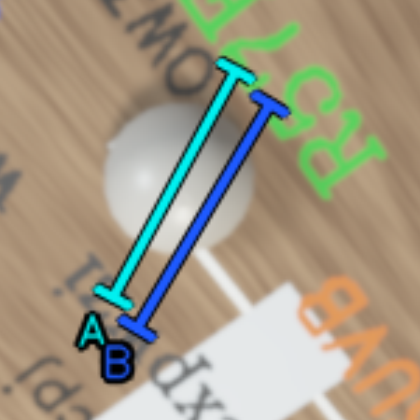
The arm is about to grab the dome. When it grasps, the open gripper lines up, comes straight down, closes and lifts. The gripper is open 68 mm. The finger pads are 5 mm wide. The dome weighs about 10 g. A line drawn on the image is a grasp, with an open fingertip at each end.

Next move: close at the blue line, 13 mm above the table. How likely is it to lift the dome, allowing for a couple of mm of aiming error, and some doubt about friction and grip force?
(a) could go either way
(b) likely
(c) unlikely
c
